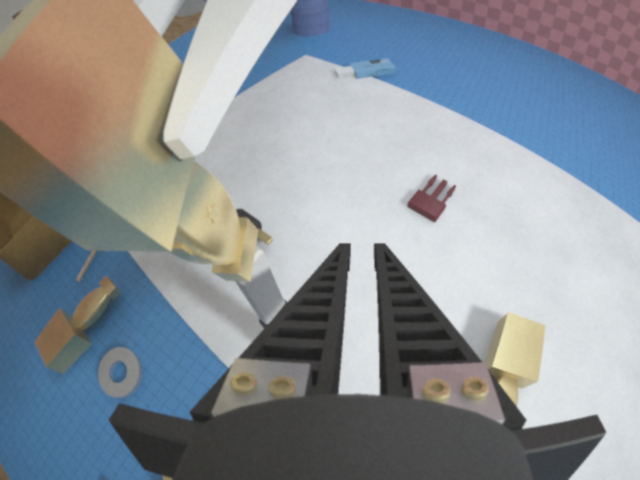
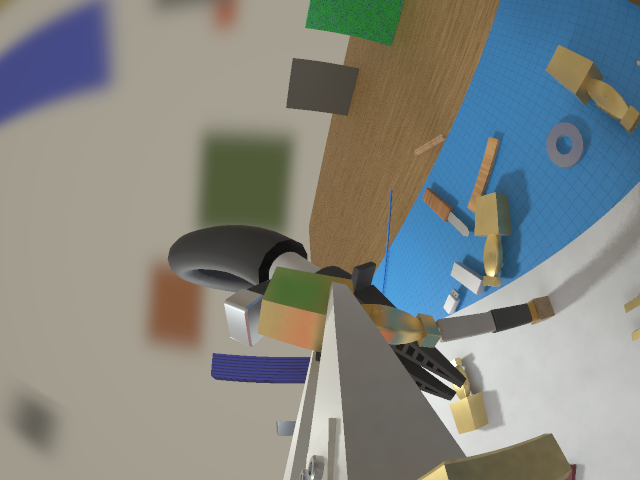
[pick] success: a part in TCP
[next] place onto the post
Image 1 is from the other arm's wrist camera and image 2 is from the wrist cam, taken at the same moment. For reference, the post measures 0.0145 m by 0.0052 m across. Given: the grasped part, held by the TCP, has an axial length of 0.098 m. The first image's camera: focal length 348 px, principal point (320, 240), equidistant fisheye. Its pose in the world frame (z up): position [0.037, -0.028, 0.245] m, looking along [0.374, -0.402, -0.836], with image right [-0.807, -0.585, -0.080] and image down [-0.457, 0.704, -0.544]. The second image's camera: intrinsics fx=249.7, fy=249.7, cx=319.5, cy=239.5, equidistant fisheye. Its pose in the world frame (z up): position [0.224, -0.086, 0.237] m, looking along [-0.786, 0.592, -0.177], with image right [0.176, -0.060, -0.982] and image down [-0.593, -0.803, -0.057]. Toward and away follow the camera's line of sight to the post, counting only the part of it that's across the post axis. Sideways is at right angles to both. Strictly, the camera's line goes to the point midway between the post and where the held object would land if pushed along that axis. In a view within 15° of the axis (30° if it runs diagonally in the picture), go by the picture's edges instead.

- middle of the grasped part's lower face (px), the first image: (242, 255)
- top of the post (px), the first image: (245, 259)
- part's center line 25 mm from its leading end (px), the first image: (207, 226)
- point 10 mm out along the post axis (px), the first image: (237, 244)
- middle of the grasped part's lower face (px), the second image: (433, 331)
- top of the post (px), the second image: (438, 331)
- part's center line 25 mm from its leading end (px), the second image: (396, 325)
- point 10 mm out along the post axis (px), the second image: (425, 332)
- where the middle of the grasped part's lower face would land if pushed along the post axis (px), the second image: (438, 330)
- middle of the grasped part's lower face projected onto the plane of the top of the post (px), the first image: (245, 260)
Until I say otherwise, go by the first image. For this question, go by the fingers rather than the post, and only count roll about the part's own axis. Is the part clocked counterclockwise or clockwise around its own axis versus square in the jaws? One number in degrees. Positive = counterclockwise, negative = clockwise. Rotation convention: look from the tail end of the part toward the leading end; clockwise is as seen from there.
-4
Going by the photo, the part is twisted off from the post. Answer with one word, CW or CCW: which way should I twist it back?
CW
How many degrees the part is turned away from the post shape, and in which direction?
30° counterclockwise
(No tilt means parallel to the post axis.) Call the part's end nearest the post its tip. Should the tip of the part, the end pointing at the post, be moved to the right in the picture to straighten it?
No
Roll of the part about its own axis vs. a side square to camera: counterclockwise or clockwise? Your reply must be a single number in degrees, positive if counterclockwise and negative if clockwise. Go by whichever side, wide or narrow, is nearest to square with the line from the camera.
+34
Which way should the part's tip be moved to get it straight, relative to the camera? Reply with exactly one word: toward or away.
toward
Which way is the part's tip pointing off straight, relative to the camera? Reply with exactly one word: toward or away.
away
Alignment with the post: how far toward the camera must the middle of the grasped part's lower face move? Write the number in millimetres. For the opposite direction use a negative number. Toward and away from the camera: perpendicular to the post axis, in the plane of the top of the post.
-0.3
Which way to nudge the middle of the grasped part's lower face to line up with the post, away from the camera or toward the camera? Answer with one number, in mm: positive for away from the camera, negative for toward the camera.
+0.3
